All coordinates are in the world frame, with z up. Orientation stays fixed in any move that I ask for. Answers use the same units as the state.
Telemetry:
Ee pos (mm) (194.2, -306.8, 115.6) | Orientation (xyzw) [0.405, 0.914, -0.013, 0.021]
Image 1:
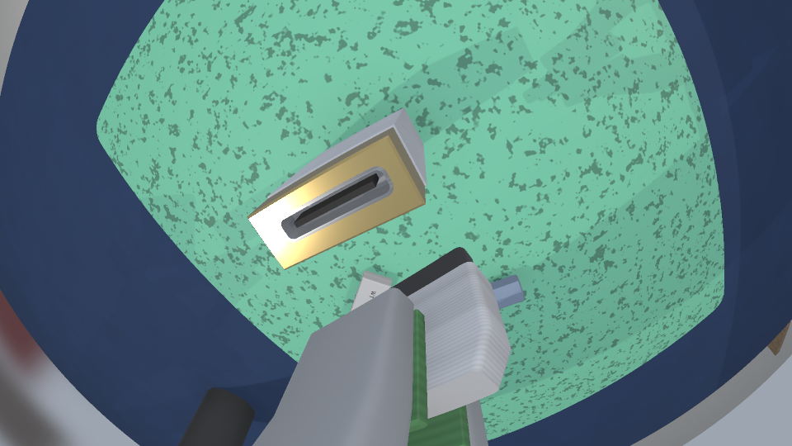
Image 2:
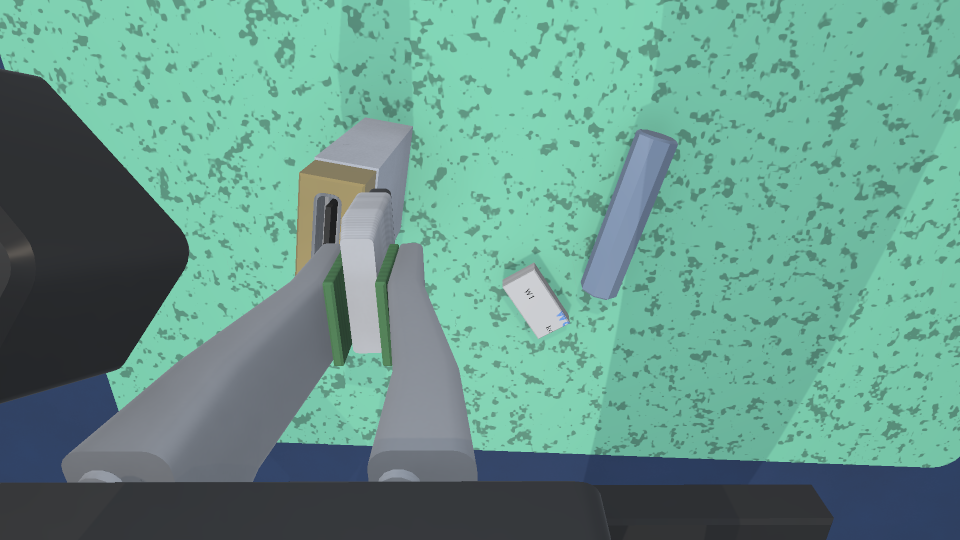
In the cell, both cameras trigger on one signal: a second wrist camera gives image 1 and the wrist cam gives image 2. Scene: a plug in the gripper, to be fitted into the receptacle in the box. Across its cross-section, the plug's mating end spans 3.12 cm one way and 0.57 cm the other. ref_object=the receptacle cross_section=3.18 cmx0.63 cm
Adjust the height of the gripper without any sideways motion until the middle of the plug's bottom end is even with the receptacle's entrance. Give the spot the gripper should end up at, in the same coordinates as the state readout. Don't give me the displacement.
(194.2, -306.8, 99.2)

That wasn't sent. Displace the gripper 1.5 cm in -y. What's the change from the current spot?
(0.0, -15.0, 0.0)

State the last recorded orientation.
[0.405, 0.914, -0.013, 0.021]
